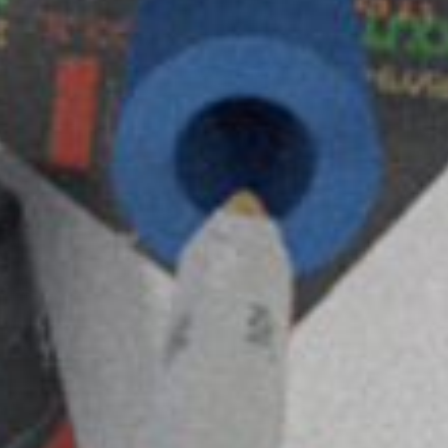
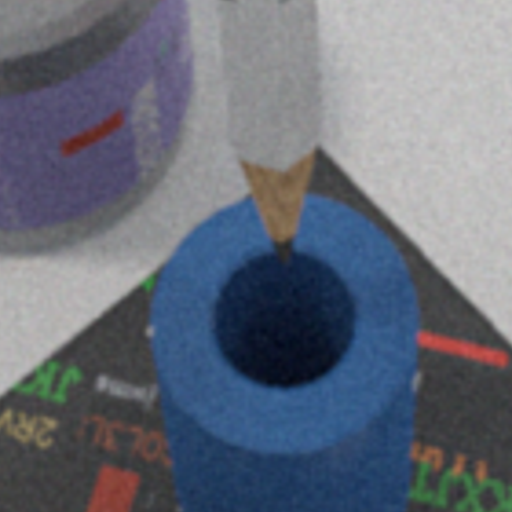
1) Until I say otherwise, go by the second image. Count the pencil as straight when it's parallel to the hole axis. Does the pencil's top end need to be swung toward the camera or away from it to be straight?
The top end needs to be swung toward the camera.
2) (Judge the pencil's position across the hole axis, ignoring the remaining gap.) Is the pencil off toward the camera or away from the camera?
away from the camera
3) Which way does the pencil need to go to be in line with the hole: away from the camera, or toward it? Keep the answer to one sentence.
It needs to go toward the camera.
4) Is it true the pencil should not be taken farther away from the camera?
Yes
